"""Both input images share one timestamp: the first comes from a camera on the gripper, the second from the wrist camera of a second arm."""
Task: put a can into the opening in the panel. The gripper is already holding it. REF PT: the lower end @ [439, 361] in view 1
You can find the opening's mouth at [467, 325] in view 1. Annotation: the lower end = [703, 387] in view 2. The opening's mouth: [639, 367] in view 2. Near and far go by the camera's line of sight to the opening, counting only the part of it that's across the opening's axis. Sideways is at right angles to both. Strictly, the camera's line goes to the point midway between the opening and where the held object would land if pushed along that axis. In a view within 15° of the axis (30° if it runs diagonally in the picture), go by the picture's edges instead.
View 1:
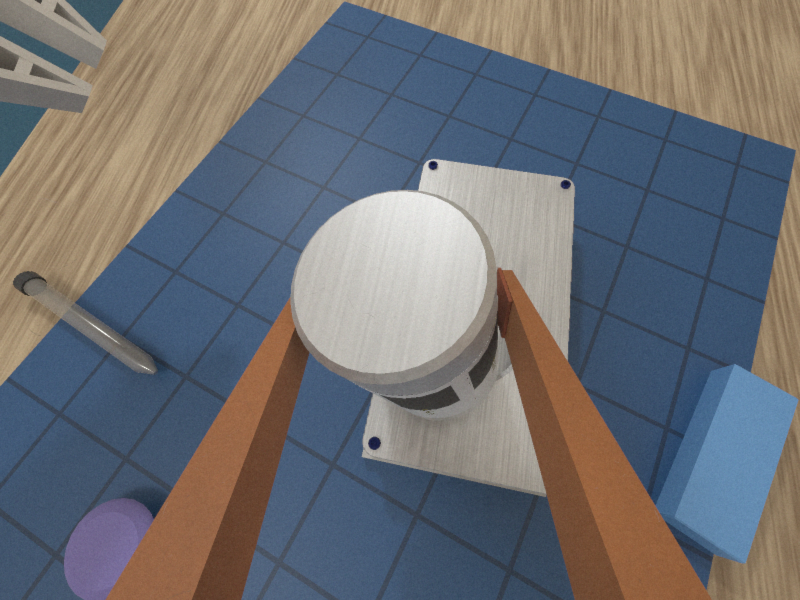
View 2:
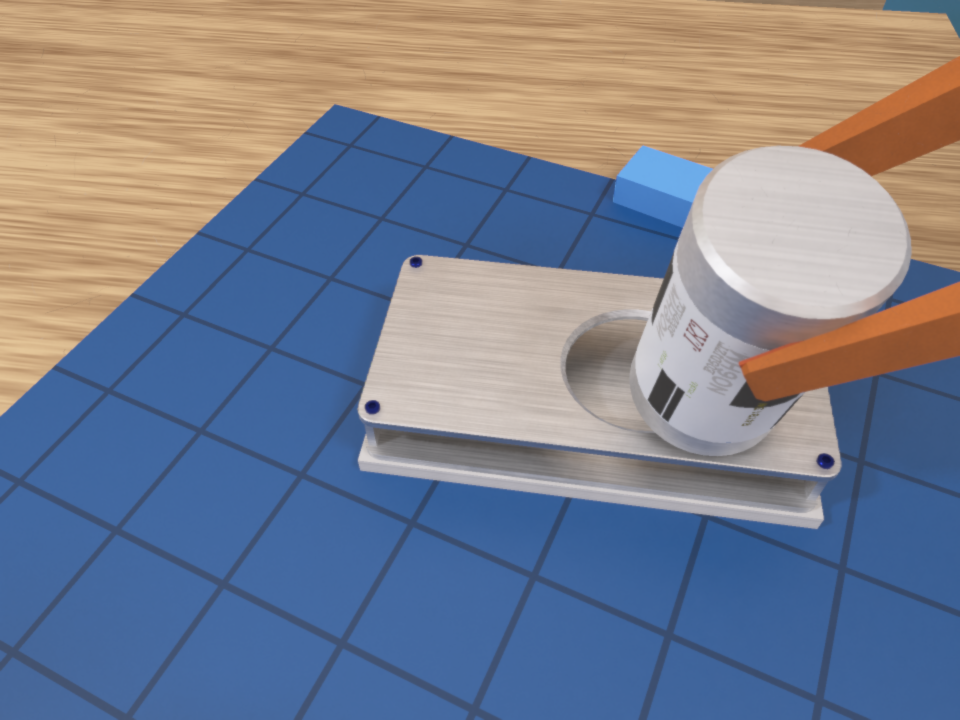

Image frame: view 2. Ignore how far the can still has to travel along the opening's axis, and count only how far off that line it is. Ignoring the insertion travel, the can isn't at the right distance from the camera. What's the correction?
Move it farther from the camera.

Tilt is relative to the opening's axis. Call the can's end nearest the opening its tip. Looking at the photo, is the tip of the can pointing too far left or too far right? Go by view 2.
It's pointing too far left.

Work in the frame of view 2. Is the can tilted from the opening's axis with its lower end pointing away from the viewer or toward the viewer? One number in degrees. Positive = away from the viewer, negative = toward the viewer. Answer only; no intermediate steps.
11

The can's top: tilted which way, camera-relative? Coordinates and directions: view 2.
Toward the camera.

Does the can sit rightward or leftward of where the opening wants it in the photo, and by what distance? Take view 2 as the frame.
Rightward, 22.6 mm

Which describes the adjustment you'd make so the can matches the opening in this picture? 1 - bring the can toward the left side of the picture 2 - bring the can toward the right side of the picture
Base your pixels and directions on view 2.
1
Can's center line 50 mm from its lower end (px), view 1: [418, 327]
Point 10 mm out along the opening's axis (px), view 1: [470, 318]
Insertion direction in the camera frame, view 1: [0.02, 0.37, 0.93]
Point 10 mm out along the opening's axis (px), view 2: [644, 348]
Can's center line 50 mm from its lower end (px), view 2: [749, 311]
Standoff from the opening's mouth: 5.1 mm
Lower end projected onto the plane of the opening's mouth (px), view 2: [700, 396]
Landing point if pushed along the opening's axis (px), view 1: [438, 364]
